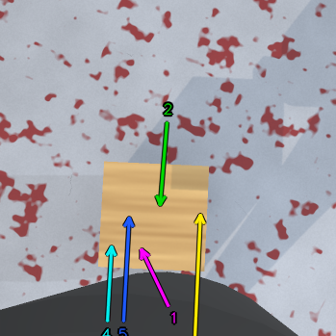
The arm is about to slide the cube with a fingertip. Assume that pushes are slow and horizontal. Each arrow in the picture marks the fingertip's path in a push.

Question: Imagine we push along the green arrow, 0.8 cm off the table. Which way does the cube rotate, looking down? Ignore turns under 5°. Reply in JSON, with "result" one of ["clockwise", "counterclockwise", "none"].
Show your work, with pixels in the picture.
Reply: The push goes from [166, 122] to [160, 204].
In the picture, it goes mostly down.
The center of mass is at [157, 219].
The push's line passes through the center of mass.
Pushing down, through the center of mass, slides it with almost no turn.
Answer: {"result": "none"}
